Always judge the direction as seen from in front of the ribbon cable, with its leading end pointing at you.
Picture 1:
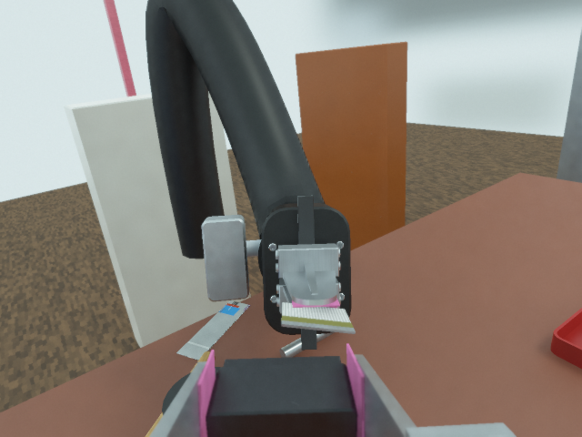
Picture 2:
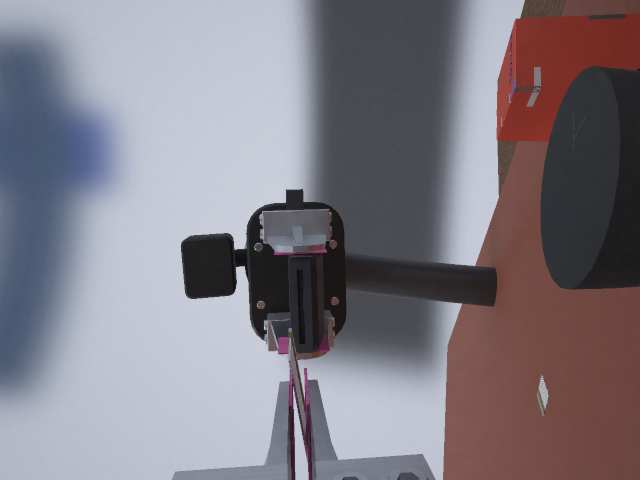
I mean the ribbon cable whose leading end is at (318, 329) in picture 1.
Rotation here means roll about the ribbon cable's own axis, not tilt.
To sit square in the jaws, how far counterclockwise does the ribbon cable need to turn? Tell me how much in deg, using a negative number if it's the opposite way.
8
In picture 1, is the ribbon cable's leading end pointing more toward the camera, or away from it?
toward
